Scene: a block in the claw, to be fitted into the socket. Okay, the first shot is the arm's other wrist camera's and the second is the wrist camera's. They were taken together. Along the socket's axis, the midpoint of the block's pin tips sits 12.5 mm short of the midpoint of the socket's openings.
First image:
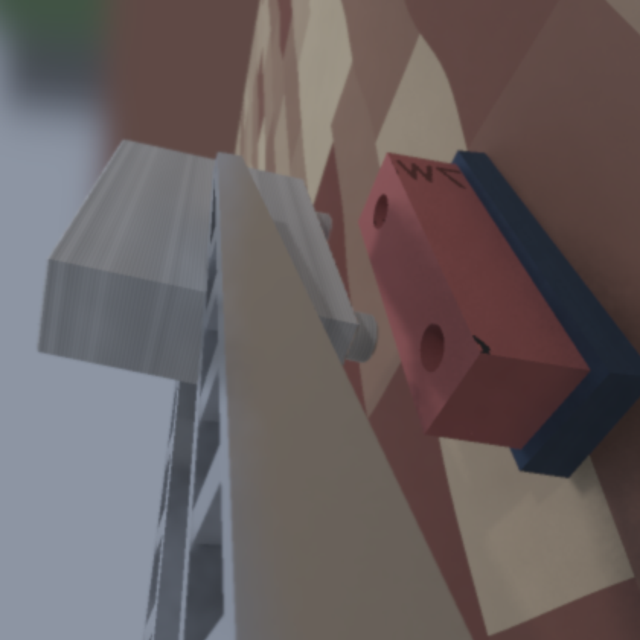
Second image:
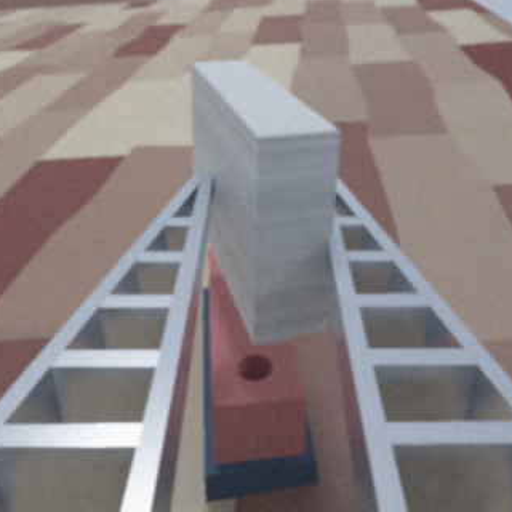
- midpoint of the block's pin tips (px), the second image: [247, 280]

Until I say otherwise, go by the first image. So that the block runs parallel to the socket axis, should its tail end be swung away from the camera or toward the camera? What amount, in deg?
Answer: 0°
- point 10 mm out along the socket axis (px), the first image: [353, 261]
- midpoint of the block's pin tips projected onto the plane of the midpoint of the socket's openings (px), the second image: [248, 321]

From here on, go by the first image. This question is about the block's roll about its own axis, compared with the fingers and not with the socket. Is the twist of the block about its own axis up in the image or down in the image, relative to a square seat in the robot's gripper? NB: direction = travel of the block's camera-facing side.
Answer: up
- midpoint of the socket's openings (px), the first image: [402, 269]
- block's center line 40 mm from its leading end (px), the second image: [250, 128]
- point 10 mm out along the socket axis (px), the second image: [247, 277]
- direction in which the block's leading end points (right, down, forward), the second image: [-0.03, 0.95, 0.32]

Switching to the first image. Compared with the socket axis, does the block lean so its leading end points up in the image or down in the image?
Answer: down
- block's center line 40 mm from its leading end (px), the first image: [138, 231]

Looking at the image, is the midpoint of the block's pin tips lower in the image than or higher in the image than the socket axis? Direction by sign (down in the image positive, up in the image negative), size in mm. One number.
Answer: 3.1

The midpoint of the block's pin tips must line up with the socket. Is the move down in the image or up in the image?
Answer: up

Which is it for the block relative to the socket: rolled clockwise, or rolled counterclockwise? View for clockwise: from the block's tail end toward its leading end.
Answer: counterclockwise
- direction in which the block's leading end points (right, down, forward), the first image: [0.98, 0.21, 0.05]
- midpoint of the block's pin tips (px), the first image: [344, 275]
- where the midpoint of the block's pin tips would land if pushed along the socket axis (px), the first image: [408, 286]
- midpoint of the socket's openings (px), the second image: [247, 309]

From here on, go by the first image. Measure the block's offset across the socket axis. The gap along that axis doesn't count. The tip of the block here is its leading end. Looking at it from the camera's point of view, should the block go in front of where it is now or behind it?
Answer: behind

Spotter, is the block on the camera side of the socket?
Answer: Yes
